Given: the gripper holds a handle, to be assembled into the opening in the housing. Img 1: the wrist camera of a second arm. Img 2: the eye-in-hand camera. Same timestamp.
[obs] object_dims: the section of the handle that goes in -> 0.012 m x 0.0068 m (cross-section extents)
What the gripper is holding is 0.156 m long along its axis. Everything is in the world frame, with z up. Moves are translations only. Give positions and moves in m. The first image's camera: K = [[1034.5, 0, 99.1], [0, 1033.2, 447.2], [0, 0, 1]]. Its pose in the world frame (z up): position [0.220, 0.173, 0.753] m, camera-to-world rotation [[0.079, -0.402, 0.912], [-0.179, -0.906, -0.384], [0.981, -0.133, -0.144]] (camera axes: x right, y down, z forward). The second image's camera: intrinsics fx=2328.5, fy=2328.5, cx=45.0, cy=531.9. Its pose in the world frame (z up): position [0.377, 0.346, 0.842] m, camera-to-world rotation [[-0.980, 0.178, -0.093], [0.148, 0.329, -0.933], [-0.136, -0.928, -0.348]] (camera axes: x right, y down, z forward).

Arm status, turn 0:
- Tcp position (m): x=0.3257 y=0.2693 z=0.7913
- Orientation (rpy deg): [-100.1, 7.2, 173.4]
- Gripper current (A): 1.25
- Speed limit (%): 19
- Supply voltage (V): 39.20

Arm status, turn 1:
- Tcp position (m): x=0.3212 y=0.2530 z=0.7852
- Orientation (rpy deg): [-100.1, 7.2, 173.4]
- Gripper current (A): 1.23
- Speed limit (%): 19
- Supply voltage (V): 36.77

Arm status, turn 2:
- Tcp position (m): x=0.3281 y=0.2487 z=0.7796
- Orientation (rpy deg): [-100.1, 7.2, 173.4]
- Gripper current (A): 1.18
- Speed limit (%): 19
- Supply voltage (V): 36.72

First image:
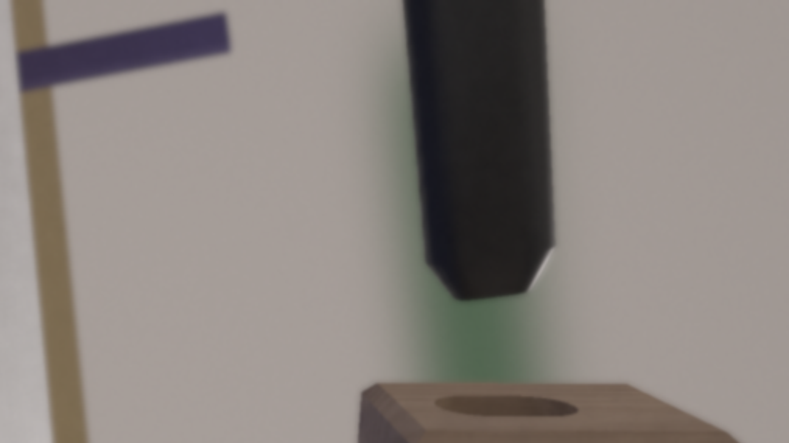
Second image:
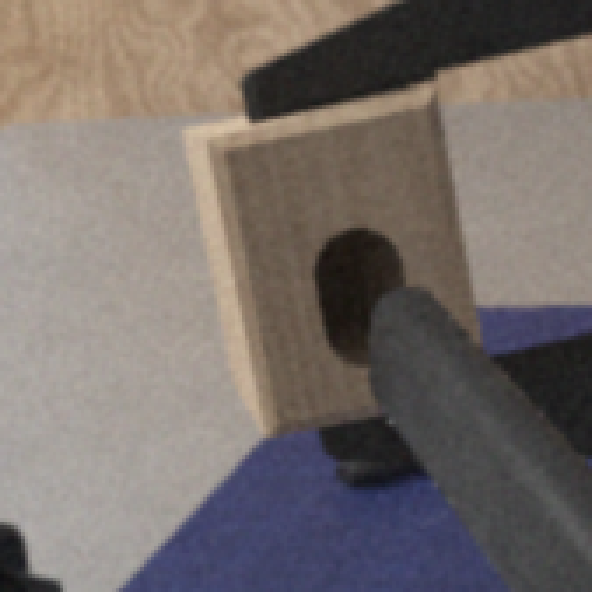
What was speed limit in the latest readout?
19%
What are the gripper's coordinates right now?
x=0.3281 y=0.2487 z=0.7796
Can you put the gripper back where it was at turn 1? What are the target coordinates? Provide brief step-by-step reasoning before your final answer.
Now at x=0.3281 y=0.2487 z=0.7796
Move by x=-0.0069 y=0.0043 z=0.0056
x: 0.3281 - 0.0069 = 0.3212
y: 0.2487 + 0.0043 = 0.2530
z: 0.7796 + 0.0056 = 0.7852
So: x=0.3212 y=0.2530 z=0.7852
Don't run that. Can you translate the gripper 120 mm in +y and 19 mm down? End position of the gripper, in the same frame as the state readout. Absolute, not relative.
x=0.3281 y=0.3687 z=0.7606
